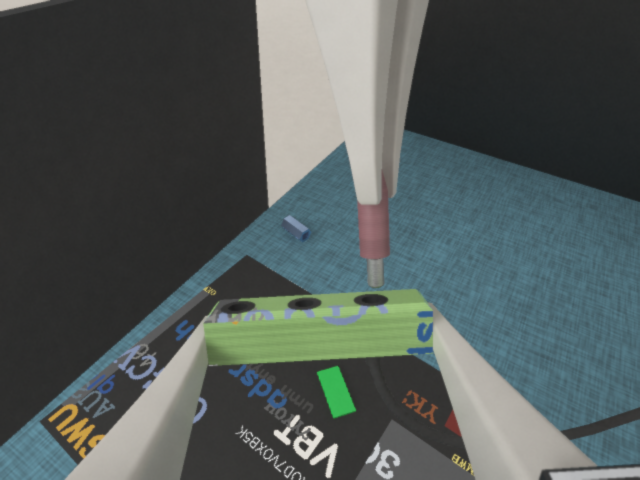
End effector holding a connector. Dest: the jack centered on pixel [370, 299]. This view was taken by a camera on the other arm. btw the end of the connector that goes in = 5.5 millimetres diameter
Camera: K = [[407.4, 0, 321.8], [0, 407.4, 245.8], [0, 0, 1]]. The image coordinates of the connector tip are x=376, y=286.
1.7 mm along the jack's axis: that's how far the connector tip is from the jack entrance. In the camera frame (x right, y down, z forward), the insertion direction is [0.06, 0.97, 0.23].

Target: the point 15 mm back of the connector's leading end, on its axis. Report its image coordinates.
x=374, y=242
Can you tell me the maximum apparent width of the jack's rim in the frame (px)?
20
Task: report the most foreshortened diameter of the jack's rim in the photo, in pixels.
7
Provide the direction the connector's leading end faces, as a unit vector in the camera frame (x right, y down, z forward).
[0.07, 0.96, 0.27]
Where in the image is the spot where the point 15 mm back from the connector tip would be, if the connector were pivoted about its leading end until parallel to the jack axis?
x=374, y=242
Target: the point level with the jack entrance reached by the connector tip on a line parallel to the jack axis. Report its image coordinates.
x=376, y=290
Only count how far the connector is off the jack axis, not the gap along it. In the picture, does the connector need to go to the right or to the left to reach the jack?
It needs to go to the left.
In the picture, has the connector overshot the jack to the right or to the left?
It has overshot to the right.
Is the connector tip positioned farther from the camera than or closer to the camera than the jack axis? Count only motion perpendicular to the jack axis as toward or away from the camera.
Farther
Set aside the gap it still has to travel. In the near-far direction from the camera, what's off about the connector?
It's too far from the camera.
